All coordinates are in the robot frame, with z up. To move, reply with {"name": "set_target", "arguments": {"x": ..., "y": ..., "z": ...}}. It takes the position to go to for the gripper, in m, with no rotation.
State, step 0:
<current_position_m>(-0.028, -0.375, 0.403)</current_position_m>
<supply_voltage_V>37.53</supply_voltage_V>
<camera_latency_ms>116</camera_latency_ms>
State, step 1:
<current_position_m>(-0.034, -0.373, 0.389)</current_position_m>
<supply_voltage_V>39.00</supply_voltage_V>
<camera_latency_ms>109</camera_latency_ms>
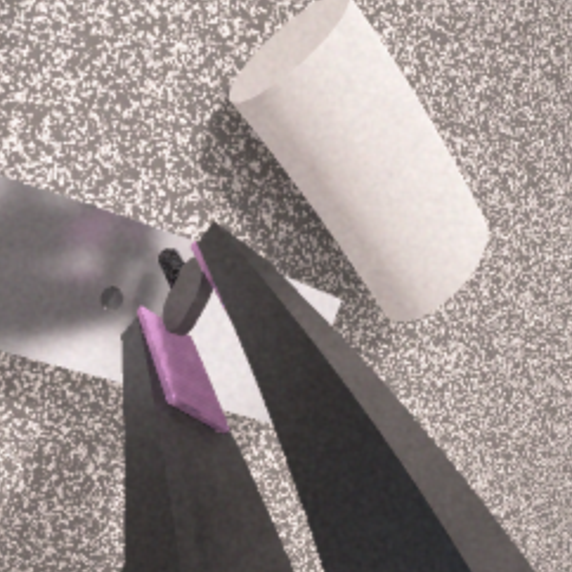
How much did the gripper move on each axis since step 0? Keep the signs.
(-0.006, 0.002, -0.014)
